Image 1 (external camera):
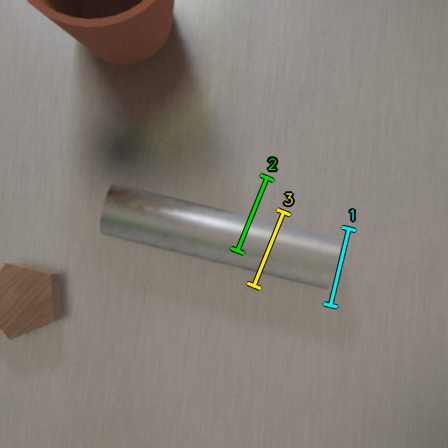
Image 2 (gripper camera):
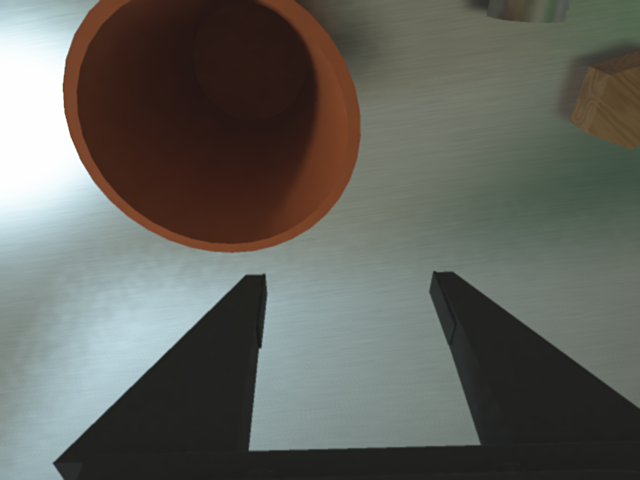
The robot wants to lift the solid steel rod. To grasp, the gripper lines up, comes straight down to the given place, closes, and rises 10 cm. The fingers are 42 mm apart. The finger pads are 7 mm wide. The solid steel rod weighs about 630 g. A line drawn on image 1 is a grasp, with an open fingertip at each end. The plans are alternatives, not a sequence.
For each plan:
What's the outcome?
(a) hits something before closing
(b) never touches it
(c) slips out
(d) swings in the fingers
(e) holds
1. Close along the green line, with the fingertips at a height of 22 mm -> a
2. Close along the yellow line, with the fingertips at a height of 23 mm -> c
